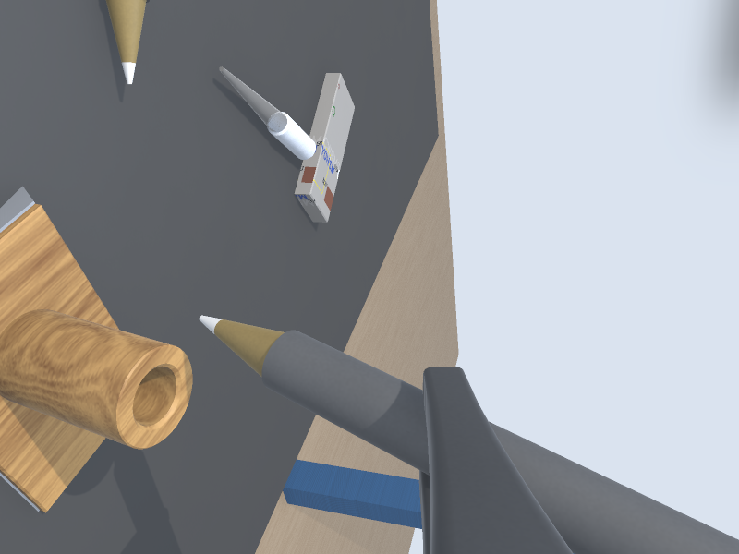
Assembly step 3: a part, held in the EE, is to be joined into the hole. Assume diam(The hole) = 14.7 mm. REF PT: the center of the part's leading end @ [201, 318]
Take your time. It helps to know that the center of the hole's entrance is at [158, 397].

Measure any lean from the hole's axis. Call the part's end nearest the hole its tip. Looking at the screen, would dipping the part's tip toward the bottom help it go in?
Yes
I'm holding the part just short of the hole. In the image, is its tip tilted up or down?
Up
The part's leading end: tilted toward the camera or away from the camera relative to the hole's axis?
away
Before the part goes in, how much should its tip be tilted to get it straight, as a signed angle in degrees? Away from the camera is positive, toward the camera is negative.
-2°
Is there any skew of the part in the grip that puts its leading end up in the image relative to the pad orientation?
yes
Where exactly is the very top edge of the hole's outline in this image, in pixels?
[168, 367]
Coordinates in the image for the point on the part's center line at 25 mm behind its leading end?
[283, 359]
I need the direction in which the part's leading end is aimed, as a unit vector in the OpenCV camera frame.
[-0.82, -0.33, 0.46]
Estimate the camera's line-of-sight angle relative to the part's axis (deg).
51
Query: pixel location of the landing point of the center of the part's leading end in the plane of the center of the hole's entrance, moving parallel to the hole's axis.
[173, 310]
